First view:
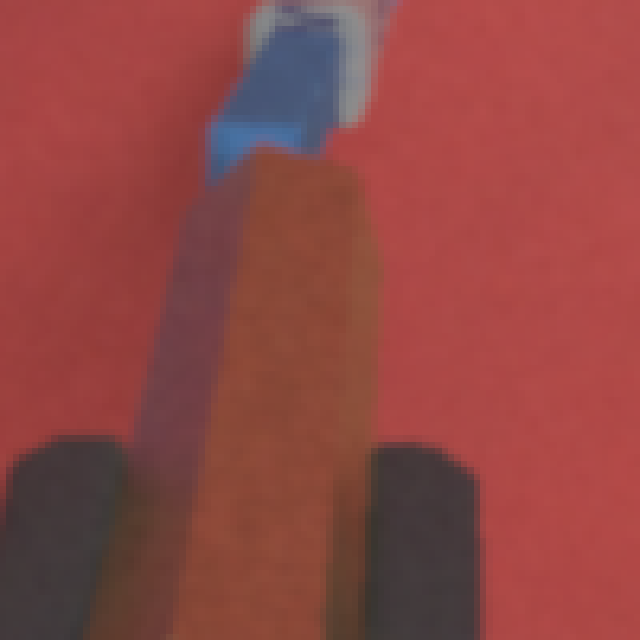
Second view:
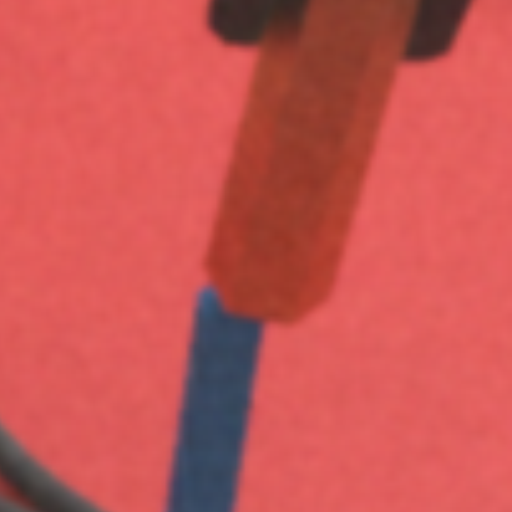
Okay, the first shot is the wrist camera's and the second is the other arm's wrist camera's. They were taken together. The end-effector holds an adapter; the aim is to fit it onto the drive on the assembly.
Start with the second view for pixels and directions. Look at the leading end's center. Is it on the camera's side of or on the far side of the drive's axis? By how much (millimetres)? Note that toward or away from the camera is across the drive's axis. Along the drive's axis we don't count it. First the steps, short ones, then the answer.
The second view: leading end at (265, 284), drive at (233, 293)
The first view: leading end at (284, 235), drive at (251, 178)
Let g be the gap along the axis, d the offset away from the second view's camera, and s the offset to the right in the second view
s ≈ 3.2 mm
In the second view it looks 1.4 mm out along the axis: 0.89 g + 0.45 d = 1.4
In the first view it looks 2.1 mm out along the axis: 0.21 g - 0.96 d - 0.18 s = 2.1
Solving: g = 2.7 mm, d = -2.2 mm
=> Camera's side, 2.2 mm

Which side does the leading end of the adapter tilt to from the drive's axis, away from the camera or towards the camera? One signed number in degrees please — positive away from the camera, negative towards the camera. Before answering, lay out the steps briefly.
If it were straight, the adapter would be seen about 64° from end-on
It's seen about 50° from end-on
Its rear end leans 64 - 50 = 14° towards the camera, so its leading end points away from the camera
=> 14

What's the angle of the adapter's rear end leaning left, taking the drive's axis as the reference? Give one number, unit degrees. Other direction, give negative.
-5

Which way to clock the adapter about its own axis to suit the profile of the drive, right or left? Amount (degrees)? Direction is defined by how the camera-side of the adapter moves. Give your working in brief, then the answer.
Across its leading end, its midline runs from (213, 291) to (317, 277)
Matched to the drive, that would run from (210, 281) to (320, 286)
So it's rolled about 14° right
=> Left, 14°
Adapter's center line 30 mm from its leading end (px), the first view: (245, 515)
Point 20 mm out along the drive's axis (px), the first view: (217, 248)
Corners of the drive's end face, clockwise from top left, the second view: (204, 280), (252, 282), (262, 306), (213, 304)
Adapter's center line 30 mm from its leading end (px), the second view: (331, 47)
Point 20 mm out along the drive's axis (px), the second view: (260, 113)
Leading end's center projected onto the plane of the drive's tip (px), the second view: (262, 307)
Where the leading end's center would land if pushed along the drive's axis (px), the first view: (287, 225)

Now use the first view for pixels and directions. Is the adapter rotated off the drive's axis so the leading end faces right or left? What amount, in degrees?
Left, 1°
